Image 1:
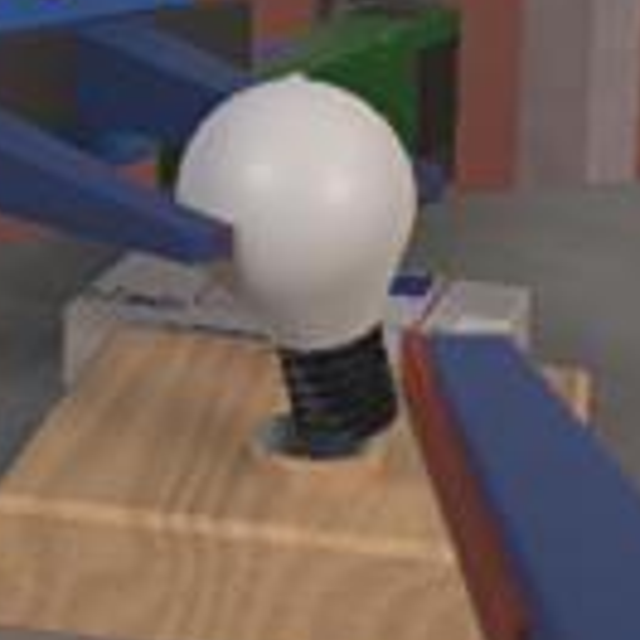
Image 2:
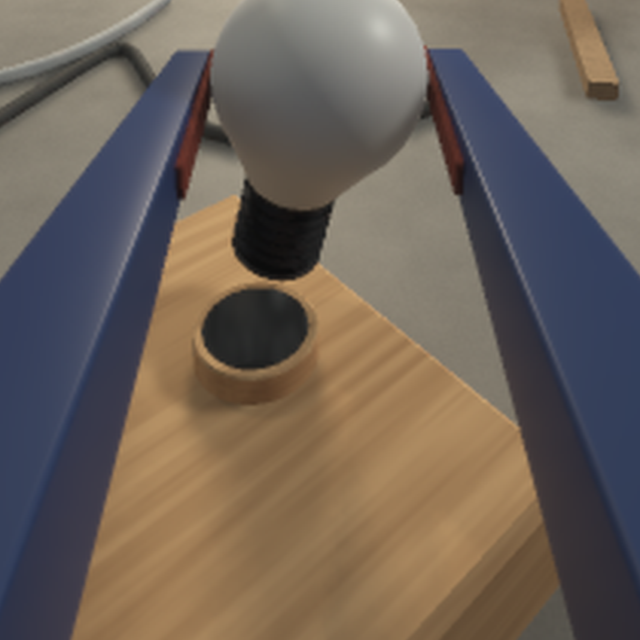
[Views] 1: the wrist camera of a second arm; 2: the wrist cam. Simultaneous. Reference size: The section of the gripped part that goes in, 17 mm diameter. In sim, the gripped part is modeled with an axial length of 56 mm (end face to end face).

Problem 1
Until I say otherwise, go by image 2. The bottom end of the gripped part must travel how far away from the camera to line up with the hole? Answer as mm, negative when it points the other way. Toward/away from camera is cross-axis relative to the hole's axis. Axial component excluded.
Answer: -10.8

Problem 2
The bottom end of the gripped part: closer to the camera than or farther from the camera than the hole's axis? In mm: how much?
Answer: 10.8 mm farther

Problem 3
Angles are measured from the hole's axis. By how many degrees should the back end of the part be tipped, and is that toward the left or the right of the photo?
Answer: 12°, toward the left.

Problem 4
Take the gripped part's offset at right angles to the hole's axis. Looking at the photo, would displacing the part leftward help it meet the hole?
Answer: Yes

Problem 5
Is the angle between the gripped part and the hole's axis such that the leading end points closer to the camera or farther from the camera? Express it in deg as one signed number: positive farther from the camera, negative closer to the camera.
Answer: 7

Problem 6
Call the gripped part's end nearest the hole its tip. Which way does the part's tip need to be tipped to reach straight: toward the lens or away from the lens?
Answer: Toward the lens, by 7°.

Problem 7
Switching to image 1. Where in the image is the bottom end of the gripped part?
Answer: (348, 421)

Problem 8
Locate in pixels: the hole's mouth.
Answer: (315, 434)

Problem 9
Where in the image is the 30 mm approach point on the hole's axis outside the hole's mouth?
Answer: (318, 260)

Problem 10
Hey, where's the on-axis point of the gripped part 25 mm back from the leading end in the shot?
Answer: (313, 277)

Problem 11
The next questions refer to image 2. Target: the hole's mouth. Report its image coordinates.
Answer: (255, 325)

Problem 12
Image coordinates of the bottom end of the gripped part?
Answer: (275, 247)

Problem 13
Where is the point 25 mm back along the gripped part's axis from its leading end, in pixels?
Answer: (303, 138)

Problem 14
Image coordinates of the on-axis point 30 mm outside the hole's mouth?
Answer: (249, 175)

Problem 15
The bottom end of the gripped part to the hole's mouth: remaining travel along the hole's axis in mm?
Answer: 7.3 mm

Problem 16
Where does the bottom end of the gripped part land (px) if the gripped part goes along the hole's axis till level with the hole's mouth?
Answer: (276, 279)

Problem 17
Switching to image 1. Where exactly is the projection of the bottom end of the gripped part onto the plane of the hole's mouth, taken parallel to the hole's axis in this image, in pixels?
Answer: (347, 464)
